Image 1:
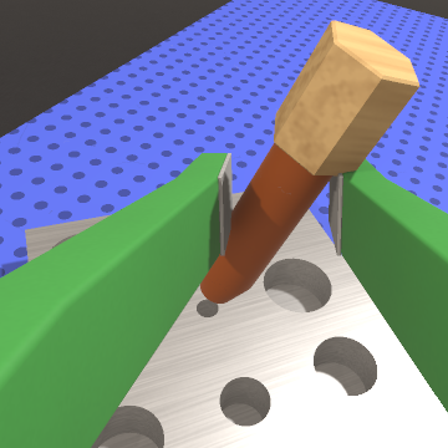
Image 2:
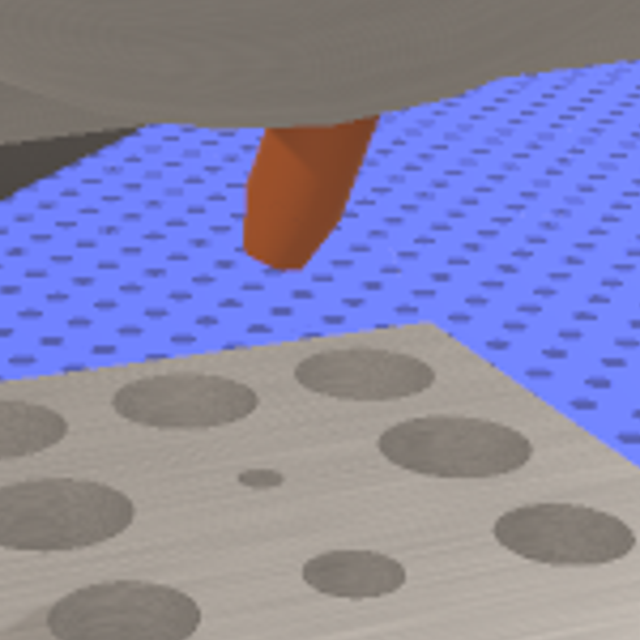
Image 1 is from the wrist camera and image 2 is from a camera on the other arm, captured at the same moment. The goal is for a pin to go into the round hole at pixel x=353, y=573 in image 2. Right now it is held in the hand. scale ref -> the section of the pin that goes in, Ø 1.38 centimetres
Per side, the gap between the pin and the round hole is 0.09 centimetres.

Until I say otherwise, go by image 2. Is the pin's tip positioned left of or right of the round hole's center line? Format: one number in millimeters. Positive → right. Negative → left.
-12.7
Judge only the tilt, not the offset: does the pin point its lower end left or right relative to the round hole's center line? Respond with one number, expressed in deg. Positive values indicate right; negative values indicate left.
-19
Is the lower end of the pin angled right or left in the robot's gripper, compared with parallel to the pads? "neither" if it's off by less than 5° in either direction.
Left
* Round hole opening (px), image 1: (245, 400)
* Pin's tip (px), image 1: (216, 288)
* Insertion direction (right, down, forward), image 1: [-0.15, 0.82, 0.56]
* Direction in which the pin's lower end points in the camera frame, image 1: [-0.46, 0.72, 0.53]
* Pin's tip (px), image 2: (273, 256)
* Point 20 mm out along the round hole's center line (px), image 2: (358, 450)
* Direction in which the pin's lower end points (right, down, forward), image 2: [-0.32, 0.82, 0.48]
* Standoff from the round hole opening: 48.6 mm
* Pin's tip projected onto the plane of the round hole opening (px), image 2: (269, 570)
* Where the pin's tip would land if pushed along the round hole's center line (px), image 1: (203, 396)
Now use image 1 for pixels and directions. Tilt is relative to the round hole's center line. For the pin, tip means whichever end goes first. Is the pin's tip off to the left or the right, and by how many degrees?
The left, 19°
